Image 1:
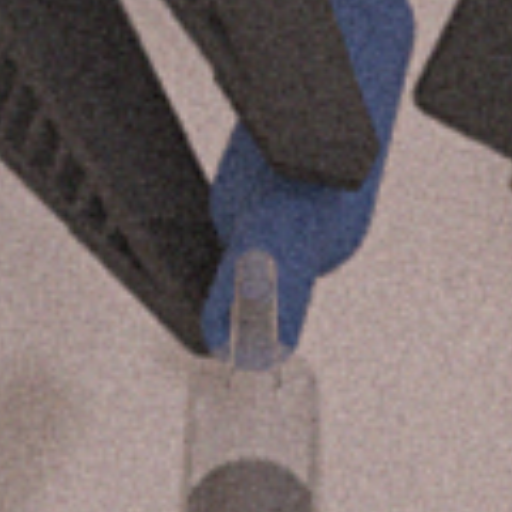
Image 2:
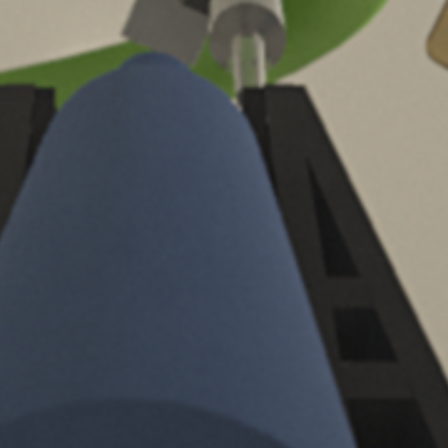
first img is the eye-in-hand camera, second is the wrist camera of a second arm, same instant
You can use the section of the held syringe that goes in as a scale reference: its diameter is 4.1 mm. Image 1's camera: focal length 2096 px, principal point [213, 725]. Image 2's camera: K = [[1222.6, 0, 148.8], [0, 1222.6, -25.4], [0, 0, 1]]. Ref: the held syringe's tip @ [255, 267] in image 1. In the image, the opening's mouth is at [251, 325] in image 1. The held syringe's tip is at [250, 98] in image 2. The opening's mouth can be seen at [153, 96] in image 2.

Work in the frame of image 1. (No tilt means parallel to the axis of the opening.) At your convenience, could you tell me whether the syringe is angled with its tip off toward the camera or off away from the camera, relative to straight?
Away
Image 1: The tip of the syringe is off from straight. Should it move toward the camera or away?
toward
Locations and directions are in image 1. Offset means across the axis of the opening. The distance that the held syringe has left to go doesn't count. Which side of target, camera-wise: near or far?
Near.
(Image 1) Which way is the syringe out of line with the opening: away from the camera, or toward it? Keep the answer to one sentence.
It is out of line toward the camera.
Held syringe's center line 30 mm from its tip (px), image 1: [252, 431]
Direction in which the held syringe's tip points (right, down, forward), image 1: [0.02, -0.58, 0.81]
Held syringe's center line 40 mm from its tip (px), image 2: [245, 11]
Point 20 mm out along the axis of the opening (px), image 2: [154, 64]
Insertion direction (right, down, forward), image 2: [-0.01, 0.10, -1.00]
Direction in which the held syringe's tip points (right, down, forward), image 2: [-0.06, 0.21, -0.97]
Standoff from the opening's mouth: 11.9 mm
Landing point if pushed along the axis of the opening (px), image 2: [258, 121]
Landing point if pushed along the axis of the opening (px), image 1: [273, 214]
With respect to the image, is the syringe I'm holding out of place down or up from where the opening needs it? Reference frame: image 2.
down
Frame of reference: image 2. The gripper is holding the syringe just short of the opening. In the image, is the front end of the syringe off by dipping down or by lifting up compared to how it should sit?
down
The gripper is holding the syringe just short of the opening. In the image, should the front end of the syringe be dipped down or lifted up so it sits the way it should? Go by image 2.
up
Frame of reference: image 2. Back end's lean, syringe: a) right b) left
a
